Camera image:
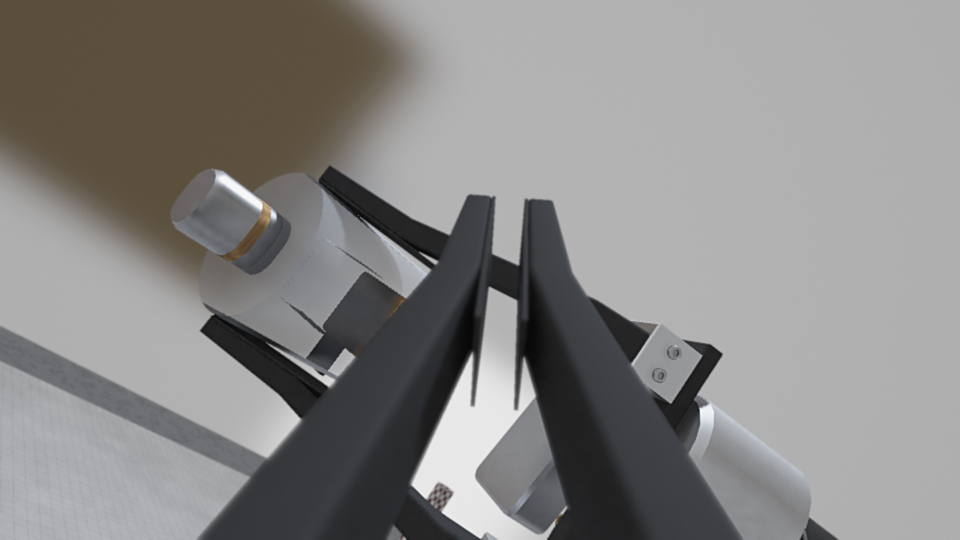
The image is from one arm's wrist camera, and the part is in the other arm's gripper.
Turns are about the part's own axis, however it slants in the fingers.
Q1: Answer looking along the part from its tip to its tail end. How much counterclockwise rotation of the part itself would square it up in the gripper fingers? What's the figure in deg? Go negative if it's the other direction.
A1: 0
